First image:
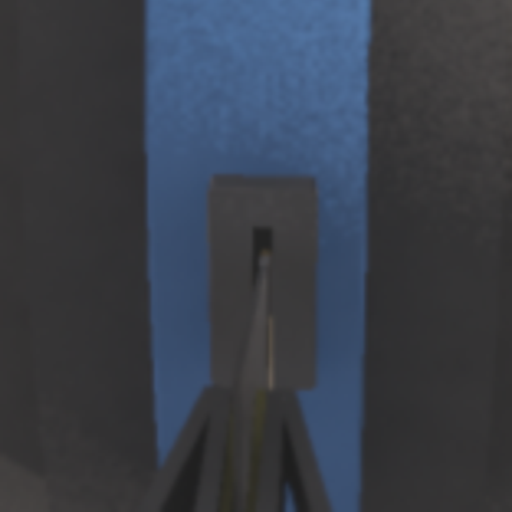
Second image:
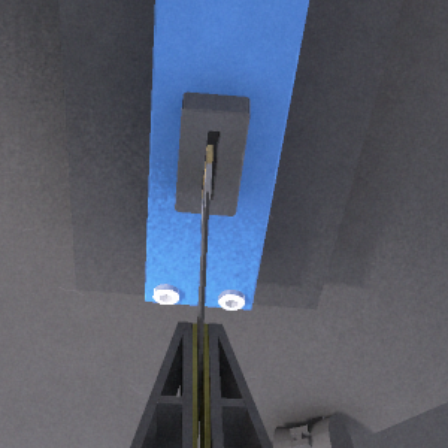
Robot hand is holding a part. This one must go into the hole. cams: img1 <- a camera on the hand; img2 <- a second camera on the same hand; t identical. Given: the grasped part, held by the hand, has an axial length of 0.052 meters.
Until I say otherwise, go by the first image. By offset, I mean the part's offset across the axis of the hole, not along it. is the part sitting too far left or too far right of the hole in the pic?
too far right
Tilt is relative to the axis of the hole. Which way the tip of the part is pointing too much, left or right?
It points too much to the right.
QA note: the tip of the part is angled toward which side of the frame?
Right
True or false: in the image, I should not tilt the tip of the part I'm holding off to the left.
False
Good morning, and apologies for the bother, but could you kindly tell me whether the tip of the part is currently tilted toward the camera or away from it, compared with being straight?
Away
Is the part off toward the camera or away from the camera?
away from the camera
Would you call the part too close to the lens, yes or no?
No
